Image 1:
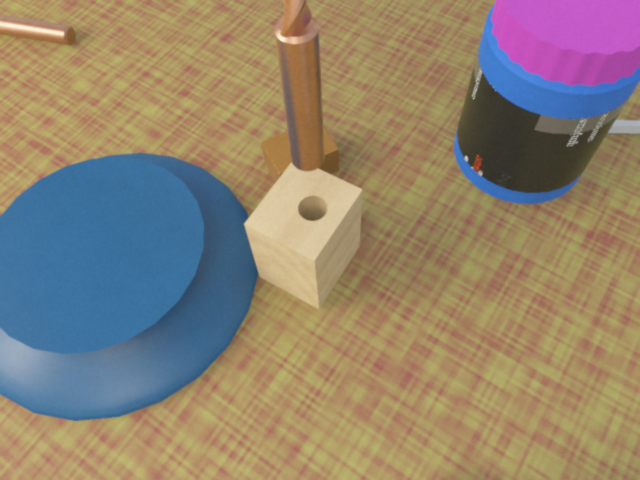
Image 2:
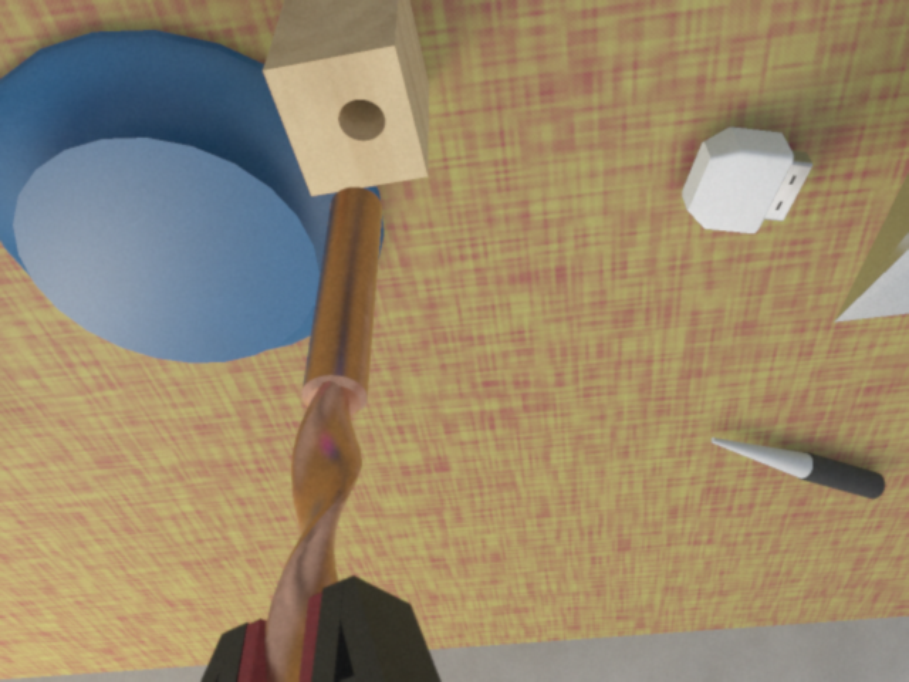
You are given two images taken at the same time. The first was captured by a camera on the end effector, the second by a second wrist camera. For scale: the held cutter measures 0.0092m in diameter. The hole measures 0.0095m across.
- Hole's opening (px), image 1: (312,208)
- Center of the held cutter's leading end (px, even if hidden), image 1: (308,159)
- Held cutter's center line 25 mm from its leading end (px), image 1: (302,94)
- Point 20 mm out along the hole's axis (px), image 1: (309,170)
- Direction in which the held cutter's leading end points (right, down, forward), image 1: [0.04, 0.49, 0.87]
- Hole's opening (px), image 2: (361,120)
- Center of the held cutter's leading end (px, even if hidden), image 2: (356,204)
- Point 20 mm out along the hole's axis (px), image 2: (354,179)
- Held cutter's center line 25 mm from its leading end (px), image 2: (345,301)
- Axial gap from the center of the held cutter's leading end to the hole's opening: 27 mm
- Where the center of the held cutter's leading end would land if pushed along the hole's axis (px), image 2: (365,124)
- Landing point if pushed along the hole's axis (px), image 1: (312,211)

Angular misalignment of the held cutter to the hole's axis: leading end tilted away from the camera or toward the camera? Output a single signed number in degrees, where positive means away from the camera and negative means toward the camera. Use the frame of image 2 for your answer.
0

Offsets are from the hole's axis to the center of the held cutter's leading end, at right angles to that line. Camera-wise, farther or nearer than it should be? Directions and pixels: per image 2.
Farther

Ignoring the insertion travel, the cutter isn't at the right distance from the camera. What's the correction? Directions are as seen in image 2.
Bring it closer to the camera.
